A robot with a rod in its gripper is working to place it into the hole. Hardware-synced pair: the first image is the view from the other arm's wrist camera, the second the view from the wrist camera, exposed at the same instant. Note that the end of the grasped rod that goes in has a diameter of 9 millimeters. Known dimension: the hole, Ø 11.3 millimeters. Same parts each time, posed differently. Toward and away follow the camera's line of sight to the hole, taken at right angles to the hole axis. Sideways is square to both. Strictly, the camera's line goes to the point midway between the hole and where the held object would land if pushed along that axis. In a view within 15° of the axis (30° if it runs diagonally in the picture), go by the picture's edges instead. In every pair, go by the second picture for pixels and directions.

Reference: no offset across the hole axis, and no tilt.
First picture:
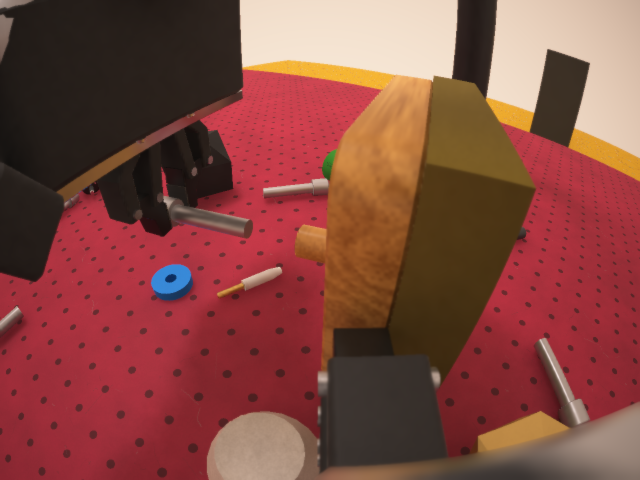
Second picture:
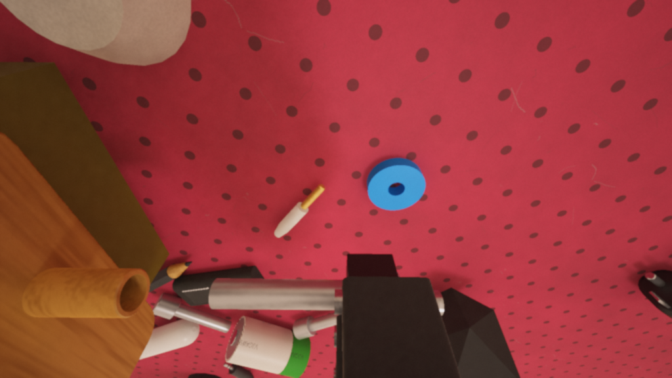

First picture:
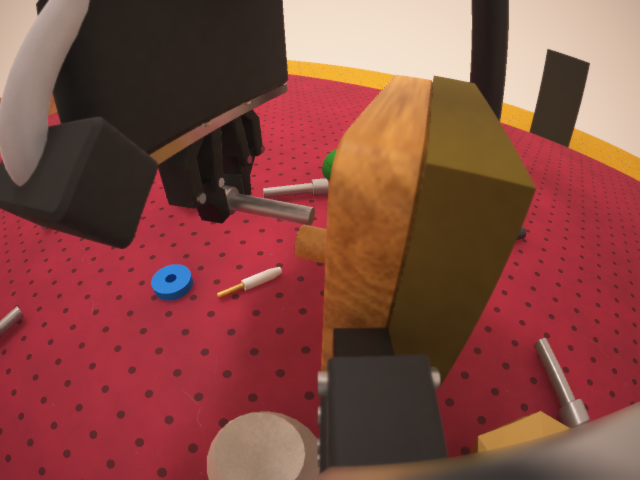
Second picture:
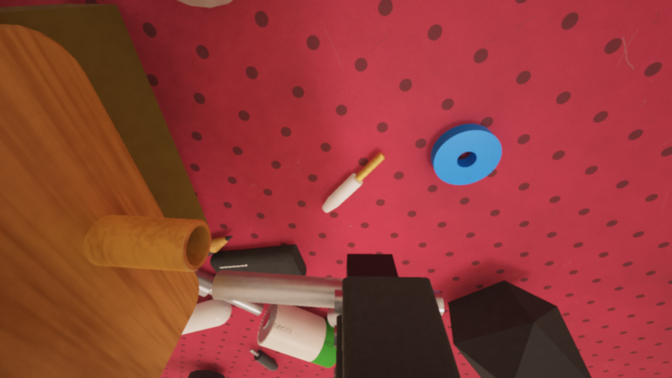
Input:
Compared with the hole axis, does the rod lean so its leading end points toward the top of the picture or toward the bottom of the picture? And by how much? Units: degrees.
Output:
0°
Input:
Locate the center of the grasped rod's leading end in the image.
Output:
[218, 284]
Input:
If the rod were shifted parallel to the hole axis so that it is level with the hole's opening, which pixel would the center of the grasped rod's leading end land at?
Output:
[215, 284]
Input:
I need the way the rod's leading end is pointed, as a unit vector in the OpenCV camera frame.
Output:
[-1.00, -0.05, 0.05]
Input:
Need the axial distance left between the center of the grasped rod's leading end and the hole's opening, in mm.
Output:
1 mm

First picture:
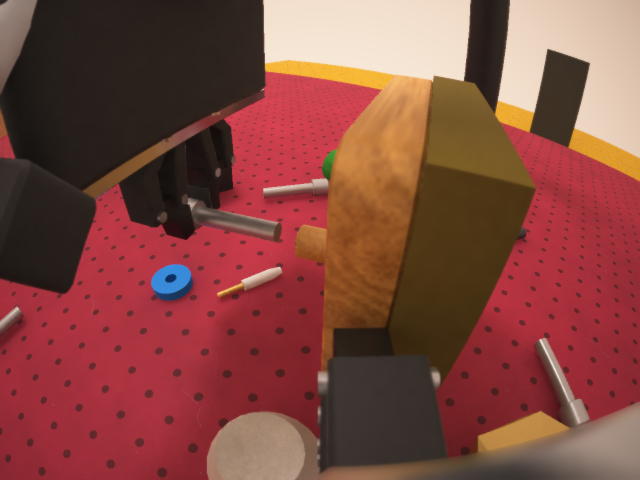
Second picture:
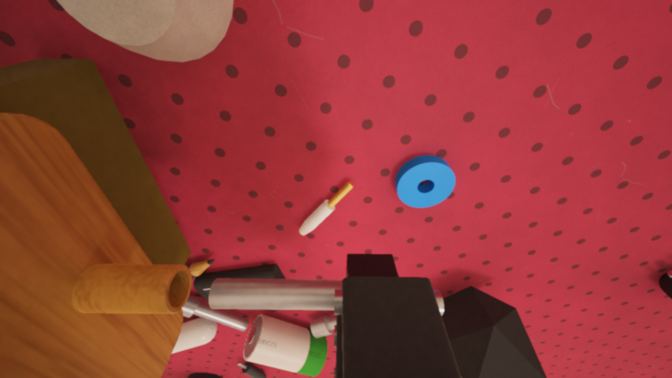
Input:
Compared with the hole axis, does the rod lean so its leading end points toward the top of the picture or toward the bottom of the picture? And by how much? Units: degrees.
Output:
0°
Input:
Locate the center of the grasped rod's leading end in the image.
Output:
[215, 293]
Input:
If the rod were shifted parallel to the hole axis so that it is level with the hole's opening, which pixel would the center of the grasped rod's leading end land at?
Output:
[179, 292]
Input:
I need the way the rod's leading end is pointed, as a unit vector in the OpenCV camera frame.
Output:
[-1.00, -0.01, 0.00]
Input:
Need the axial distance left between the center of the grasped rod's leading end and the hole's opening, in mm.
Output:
11 mm
